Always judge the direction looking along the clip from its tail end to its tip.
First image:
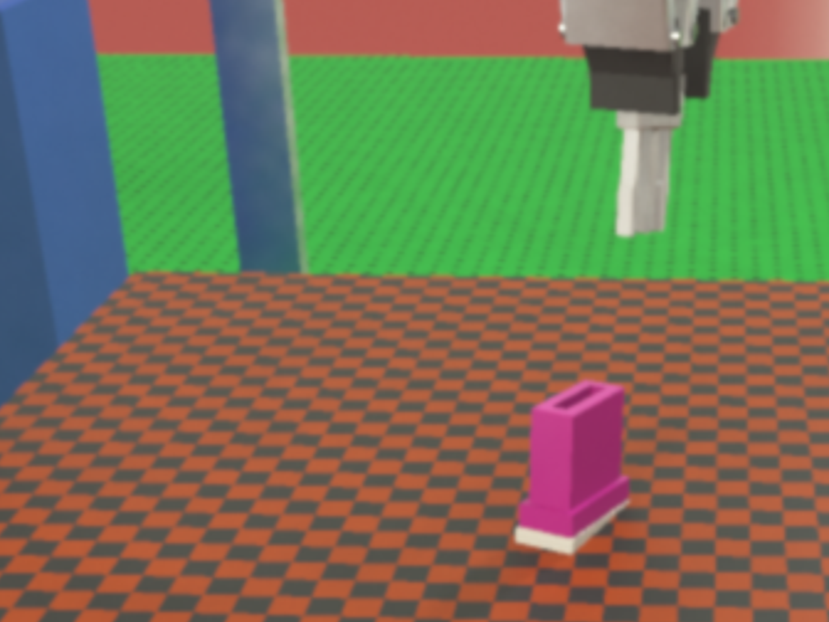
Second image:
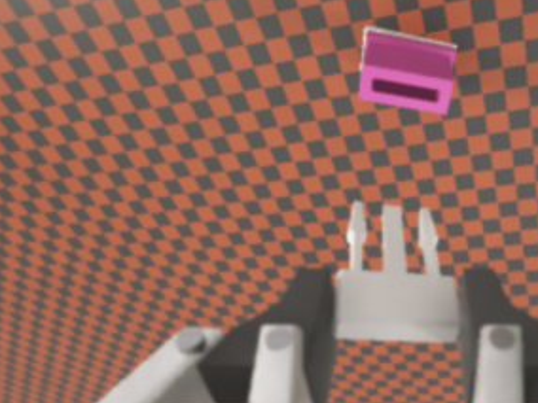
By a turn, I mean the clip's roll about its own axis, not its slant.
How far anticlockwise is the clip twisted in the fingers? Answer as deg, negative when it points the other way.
-11
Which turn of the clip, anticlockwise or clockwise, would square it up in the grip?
anticlockwise
